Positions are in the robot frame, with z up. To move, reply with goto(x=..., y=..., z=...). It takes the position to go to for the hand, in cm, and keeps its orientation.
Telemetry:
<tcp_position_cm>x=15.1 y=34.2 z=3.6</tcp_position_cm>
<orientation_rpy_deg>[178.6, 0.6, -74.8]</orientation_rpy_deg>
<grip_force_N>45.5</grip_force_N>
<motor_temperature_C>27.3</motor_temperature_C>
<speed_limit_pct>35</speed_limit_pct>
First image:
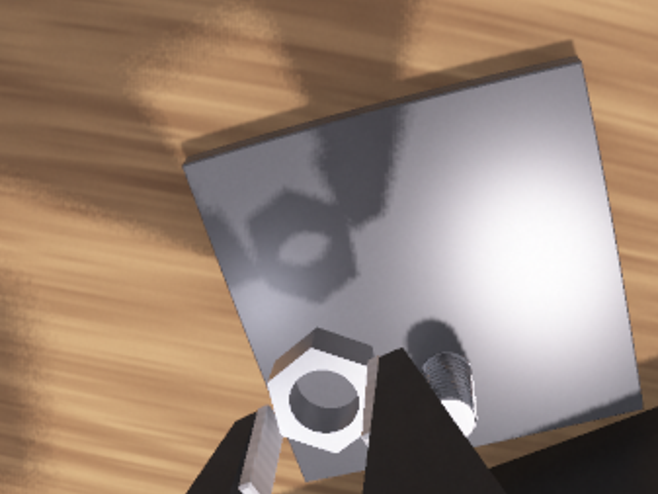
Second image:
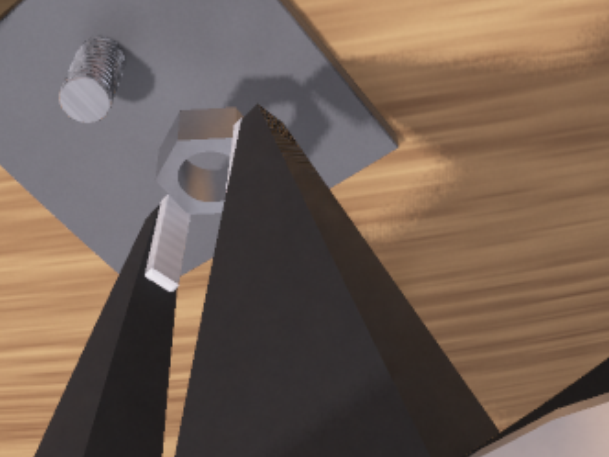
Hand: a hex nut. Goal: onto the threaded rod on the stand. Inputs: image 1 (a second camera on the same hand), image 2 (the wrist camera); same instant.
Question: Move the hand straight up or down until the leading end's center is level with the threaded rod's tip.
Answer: goto(x=15.1, y=34.2, z=2.9)
